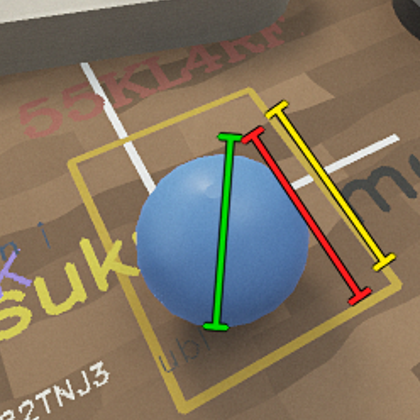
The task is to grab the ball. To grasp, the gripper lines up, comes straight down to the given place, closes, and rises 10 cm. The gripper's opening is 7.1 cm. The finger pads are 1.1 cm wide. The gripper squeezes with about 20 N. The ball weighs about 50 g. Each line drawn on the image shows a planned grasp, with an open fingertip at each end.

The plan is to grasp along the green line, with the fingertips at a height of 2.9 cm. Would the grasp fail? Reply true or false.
false
